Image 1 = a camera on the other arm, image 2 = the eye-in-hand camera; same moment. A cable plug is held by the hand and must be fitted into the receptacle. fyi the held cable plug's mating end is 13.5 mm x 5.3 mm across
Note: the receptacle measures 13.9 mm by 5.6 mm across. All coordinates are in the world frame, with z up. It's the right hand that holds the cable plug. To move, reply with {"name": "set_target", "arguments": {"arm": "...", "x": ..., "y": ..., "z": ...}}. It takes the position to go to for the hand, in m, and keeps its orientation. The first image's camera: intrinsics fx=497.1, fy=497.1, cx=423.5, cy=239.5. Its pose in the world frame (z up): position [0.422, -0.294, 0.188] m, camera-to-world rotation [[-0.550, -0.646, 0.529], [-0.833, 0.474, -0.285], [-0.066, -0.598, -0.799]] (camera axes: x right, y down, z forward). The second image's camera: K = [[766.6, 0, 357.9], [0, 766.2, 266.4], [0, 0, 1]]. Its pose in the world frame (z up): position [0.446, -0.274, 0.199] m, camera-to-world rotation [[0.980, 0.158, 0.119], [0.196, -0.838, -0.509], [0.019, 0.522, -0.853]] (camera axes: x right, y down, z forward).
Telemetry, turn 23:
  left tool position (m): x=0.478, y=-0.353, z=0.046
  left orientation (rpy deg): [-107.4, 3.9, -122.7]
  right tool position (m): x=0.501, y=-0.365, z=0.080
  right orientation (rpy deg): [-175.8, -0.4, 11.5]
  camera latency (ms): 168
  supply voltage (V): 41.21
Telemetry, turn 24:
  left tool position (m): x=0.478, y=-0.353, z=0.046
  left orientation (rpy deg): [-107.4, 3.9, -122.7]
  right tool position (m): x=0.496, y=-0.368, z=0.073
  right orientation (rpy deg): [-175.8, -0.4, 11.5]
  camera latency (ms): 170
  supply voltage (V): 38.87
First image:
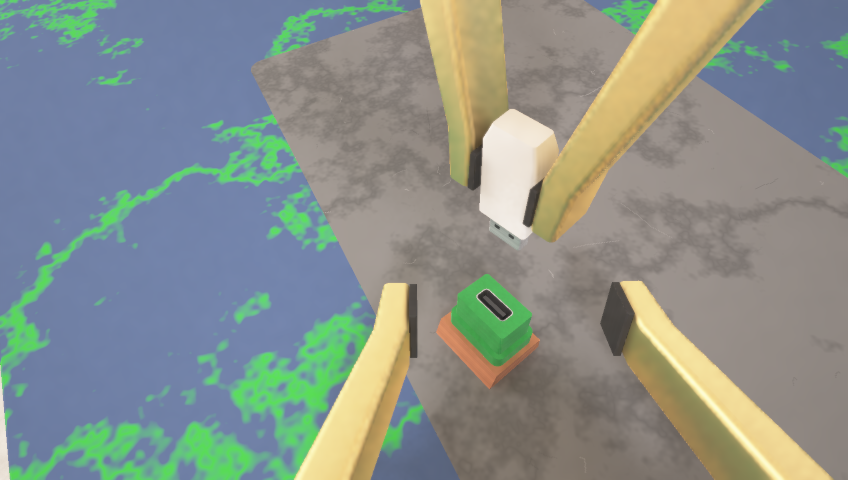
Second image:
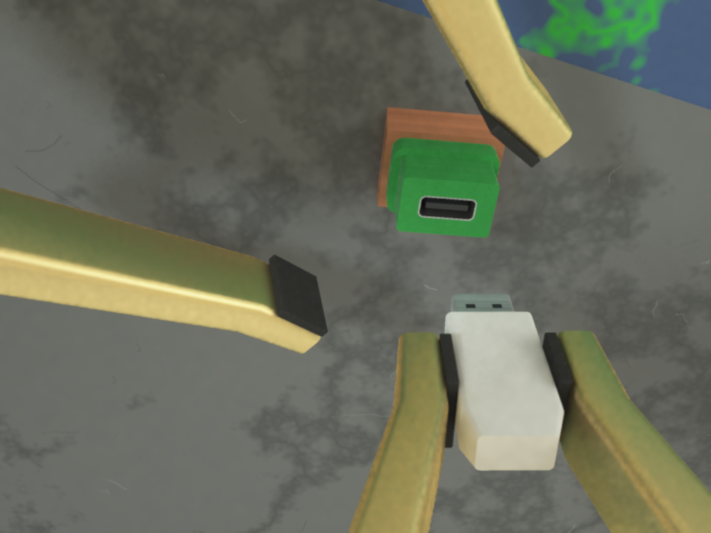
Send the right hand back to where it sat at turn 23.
{"name": "set_target", "arguments": {"arm": "right", "x": 0.501, "y": -0.365, "z": 0.080}}

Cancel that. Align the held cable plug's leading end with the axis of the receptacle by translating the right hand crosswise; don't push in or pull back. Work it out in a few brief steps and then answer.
Now at x=0.496, y=-0.368, z=0.073
Move by x=-0.007, y=0.008, z=0.001
x: 0.496 - 0.007 = 0.489
y: -0.368 + 0.008 = -0.360
z: 0.073 + 0.001 = 0.074
Answer: {"name": "set_target", "arguments": {"arm": "right", "x": 0.489, "y": -0.360, "z": 0.074}}
